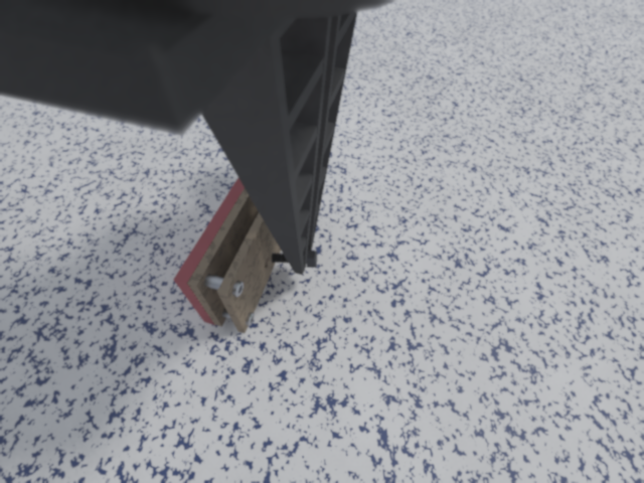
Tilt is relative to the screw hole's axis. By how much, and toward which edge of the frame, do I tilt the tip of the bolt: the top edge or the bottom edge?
12.3° toward the top edge
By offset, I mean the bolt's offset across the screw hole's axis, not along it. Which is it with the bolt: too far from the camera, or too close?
Too close to the camera, 4.6 mm.
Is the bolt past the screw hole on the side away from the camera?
No
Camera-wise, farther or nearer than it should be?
Nearer
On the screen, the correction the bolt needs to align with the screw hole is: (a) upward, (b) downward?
(b) downward
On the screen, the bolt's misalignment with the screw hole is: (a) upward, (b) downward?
(a) upward
